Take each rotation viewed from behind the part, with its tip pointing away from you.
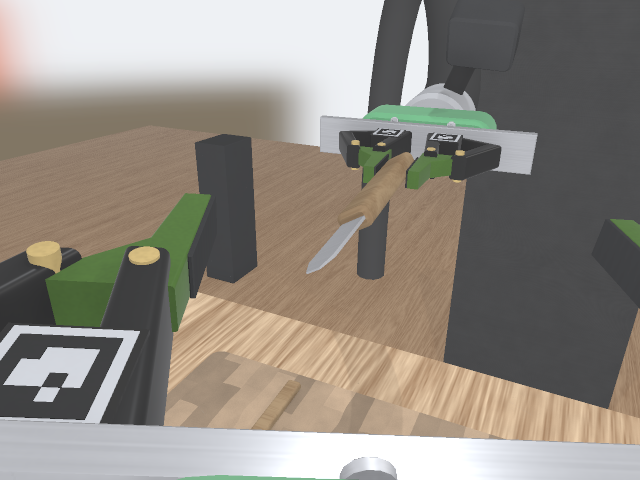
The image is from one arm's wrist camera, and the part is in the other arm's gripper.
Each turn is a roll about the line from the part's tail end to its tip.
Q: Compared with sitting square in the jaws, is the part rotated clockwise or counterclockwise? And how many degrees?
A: Clockwise, 31°

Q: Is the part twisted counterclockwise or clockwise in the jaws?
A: Clockwise
